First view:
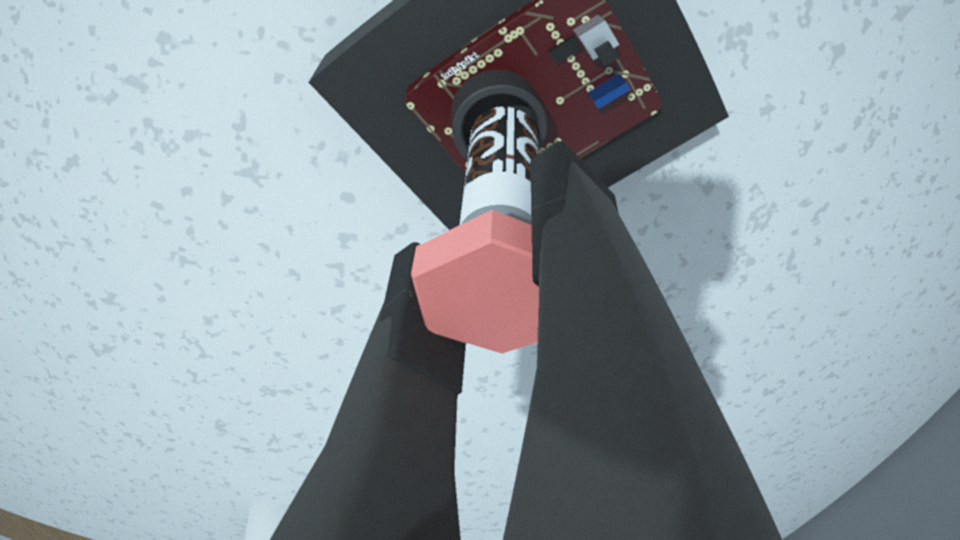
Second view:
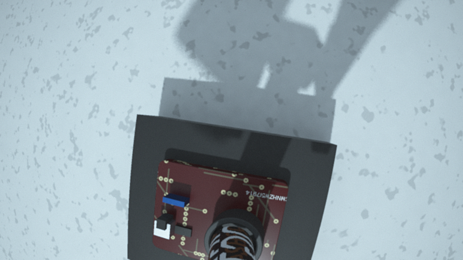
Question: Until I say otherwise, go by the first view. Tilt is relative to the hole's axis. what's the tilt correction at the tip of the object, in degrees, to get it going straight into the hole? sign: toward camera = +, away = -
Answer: -6°
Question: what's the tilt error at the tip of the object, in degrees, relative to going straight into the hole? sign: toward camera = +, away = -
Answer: +6°
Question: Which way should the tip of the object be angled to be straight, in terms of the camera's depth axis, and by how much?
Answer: Away from the camera, 6°
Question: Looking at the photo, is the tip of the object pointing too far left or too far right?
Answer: It's pointing too far right.
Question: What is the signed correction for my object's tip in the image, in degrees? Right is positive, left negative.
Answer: -9°
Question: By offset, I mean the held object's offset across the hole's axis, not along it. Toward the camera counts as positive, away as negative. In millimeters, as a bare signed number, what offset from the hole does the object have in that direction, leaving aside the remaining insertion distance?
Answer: -0.8
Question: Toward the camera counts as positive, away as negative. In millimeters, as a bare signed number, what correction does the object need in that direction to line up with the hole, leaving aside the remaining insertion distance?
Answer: 0.8
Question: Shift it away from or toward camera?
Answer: Toward
